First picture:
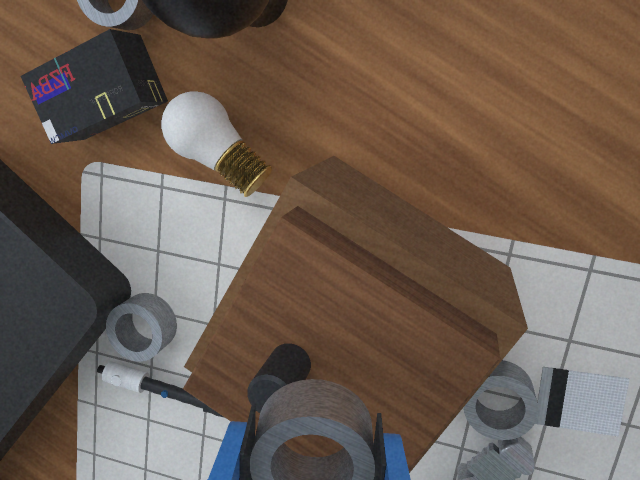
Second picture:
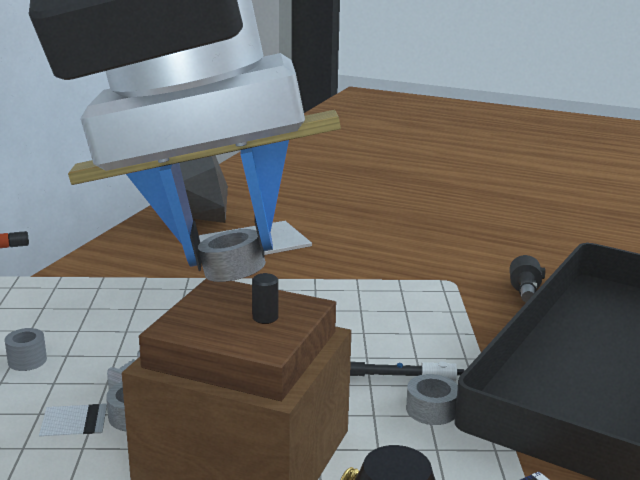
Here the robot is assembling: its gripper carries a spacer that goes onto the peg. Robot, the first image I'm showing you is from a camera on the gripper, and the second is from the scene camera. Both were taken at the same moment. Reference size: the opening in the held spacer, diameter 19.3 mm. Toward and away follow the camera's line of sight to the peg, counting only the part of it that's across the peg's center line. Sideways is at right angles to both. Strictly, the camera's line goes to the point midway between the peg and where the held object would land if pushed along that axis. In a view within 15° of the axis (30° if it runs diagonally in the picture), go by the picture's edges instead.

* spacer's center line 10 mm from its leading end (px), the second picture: (230, 249)

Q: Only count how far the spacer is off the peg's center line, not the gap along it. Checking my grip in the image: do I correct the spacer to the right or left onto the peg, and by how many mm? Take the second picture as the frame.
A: Right, 13.9 mm

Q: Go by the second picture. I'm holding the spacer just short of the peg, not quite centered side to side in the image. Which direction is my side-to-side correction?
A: Rightward.
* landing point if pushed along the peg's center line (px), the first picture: (318, 420)
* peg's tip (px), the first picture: (268, 398)
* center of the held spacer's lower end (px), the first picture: (315, 426)
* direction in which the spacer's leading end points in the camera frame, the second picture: [0.19, 0.92, 0.33]
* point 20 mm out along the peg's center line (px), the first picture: (240, 442)
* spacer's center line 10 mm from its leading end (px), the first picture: (313, 454)
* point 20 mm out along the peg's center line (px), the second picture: (264, 238)
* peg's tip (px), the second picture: (265, 278)

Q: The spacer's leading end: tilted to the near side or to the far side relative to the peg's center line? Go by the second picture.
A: near side

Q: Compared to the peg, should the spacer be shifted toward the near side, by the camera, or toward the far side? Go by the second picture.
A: Toward the near side, 3.4 mm.

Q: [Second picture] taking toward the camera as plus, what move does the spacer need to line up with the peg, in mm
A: +3.4 mm
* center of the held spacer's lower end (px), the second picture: (235, 269)

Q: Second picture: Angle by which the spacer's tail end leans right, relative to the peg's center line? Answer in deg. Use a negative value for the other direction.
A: -12

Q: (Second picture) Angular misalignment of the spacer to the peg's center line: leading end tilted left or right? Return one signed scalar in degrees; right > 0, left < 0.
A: 12
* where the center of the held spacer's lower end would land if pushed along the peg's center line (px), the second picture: (235, 275)
